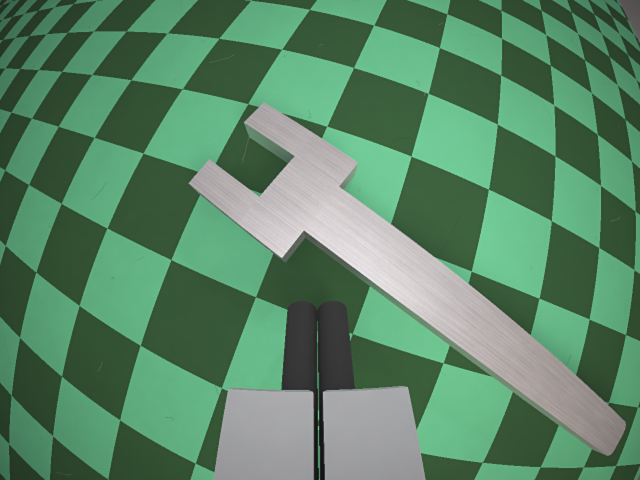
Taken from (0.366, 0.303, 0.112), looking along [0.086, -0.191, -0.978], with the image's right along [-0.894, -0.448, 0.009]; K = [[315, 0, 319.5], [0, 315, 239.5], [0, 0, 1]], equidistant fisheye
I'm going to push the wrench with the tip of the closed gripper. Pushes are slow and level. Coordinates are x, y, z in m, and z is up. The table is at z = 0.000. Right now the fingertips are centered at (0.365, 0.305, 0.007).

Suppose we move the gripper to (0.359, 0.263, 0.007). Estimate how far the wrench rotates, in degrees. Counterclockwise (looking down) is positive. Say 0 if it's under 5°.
-14

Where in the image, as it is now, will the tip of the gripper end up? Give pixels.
(388, 212)

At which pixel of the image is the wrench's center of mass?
(457, 314)
